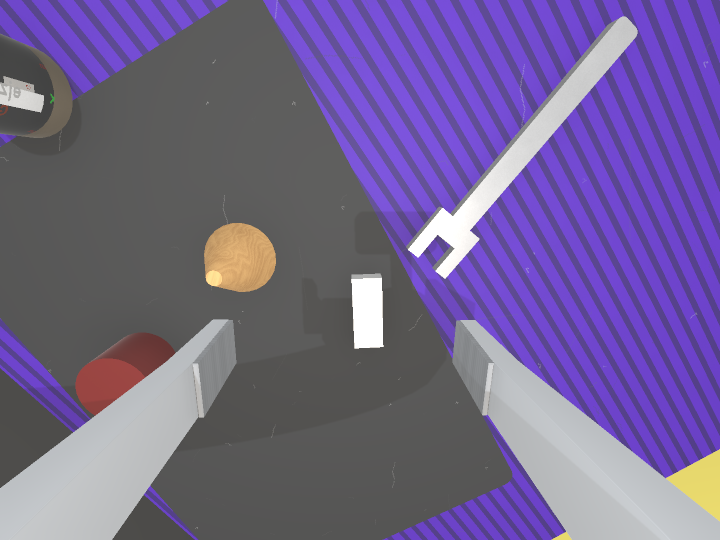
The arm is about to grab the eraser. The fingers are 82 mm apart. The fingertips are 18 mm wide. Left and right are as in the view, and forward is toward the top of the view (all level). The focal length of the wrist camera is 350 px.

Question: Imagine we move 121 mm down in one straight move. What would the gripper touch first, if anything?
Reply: Nothing

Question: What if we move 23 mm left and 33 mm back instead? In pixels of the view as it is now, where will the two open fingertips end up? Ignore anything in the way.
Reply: (184, 419) and (392, 417)

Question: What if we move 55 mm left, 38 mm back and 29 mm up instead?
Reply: (41, 496) and (303, 492)
